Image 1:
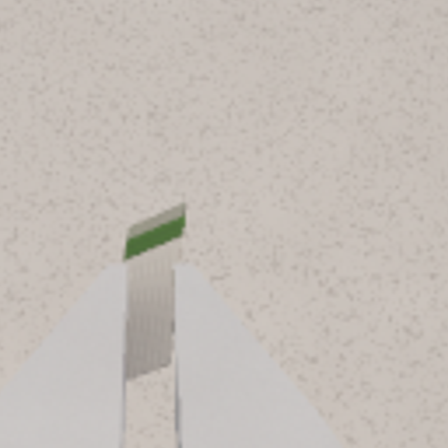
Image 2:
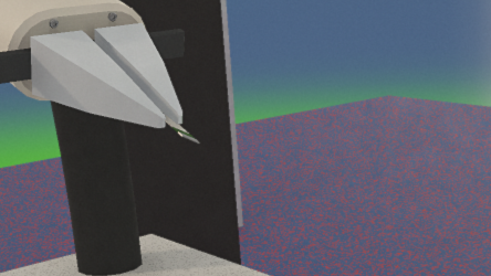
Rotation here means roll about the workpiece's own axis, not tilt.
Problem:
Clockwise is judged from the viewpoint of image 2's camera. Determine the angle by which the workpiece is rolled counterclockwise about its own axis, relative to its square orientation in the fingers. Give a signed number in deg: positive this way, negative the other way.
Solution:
-30

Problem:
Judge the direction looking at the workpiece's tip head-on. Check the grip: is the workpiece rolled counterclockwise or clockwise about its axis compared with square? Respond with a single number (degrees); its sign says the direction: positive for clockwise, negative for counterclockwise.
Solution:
30
